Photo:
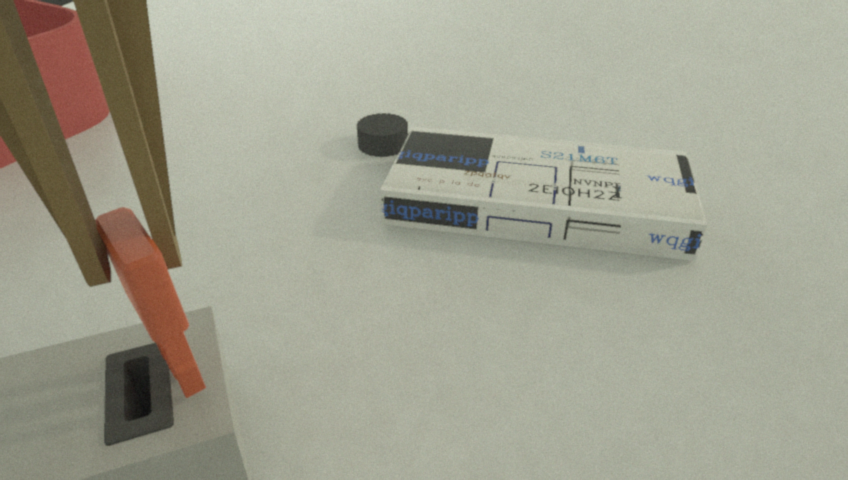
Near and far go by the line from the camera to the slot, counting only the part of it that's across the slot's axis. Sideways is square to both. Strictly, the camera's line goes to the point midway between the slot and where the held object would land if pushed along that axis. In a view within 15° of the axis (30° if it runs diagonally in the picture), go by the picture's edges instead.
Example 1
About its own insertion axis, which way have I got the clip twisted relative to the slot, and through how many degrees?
Counterclockwise, through 15 degrees.
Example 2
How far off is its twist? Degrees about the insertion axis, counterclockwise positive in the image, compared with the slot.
+15
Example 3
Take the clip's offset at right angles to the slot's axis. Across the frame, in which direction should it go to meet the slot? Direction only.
left
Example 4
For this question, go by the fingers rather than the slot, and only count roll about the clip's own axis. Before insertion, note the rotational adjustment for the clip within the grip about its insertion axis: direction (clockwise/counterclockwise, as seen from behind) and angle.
Clockwise, 15°
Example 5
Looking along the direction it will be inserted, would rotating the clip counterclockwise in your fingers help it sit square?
No
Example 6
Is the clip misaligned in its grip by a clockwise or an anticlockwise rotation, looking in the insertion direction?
Anticlockwise
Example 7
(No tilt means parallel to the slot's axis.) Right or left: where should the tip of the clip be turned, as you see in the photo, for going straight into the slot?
left
